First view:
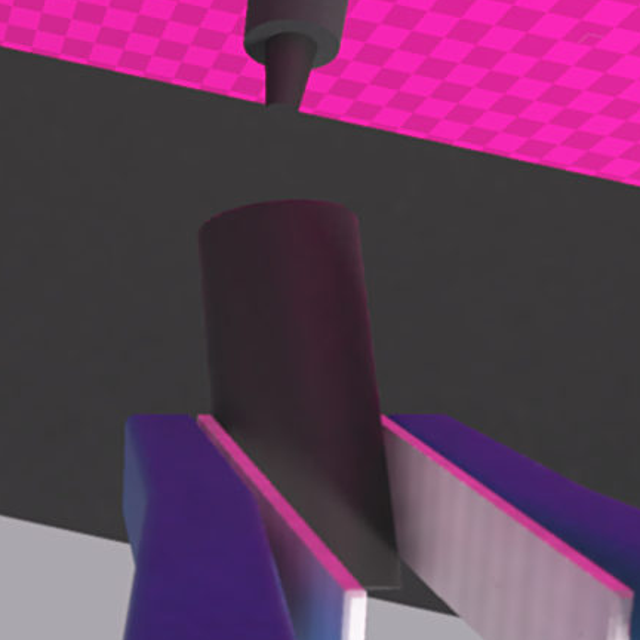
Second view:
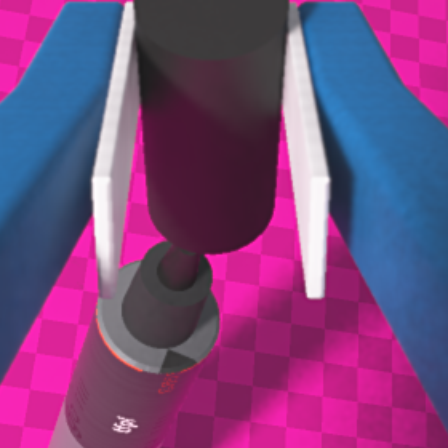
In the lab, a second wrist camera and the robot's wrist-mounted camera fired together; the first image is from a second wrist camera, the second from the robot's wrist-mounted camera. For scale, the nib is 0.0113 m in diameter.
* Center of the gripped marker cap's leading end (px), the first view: [275, 226]
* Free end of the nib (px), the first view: [282, 110]
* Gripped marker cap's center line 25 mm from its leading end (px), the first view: [300, 475]
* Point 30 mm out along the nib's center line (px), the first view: [245, 376]
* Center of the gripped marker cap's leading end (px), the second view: [211, 201]
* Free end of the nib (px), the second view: [189, 243]
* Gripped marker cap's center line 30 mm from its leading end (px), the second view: [211, 36]
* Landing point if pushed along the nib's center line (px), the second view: [186, 258]
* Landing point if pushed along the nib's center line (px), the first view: [291, 101]

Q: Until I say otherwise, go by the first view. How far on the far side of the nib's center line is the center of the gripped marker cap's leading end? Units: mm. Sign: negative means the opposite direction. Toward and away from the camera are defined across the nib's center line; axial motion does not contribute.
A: -2.1

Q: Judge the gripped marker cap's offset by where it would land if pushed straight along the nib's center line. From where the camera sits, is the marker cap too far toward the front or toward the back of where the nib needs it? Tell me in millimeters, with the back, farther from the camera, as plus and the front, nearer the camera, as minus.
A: -2.1 mm

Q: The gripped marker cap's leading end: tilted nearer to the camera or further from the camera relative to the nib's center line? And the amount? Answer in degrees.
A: Nearer, 5.1°

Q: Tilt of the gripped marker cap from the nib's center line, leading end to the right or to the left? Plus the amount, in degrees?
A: Left, 12.1°

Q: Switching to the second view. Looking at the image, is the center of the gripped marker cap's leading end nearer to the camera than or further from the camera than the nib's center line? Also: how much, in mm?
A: Nearer, 2.3 mm

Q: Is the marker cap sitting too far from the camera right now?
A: No
